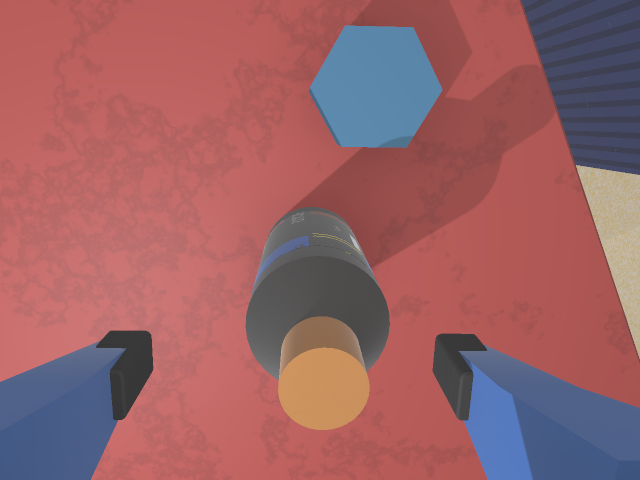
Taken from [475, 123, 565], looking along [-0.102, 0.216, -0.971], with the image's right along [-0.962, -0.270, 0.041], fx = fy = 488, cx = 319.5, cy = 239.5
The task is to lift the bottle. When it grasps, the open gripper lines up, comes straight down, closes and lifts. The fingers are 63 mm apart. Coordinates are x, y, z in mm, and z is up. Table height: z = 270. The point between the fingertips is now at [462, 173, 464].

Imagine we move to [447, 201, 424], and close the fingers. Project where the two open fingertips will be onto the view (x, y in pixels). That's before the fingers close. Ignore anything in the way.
[221, 385] and [417, 386]

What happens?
It's held firmly, and lifts cleanly.
